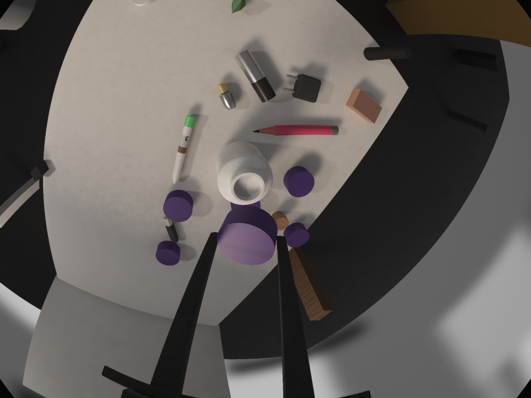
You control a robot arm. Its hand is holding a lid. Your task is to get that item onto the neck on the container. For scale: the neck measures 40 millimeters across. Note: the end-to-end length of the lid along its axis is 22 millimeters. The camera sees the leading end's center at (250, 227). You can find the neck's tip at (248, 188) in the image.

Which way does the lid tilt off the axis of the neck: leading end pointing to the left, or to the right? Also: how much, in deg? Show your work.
Leading end at (250, 227)
20 mm back along its center line: (245, 244)
If it were straight, that would be at (255, 244)
The difference has a component of 9.7 px to the left
At about 1.32 px/mm, that's 9.7 / 1.32 = 7.3 mm
Its rear end leans asin(7.3 / 20) = 21° that way, so its leading end points to the right
So: 21° right
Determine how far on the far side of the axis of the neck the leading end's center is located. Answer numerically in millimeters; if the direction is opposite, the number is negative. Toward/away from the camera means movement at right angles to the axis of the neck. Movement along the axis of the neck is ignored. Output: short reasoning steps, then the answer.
Leading end at (250, 227), neck at (248, 188)
Gap along the axis ≈ 68.0 mm
Pushed straight on, it lands at (240, 189)
Its miss has a component of 1.4 px nearer to the camera
Scale that way ≈ 0.78 px/mm
Offset = 1.4 / 0.78 = 1.8 mm
So: -1.8
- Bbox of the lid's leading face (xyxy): [225, 205, 277, 246]
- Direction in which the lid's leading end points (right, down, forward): [0.15, -0.53, 0.84]
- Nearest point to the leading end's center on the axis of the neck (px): (261, 226)
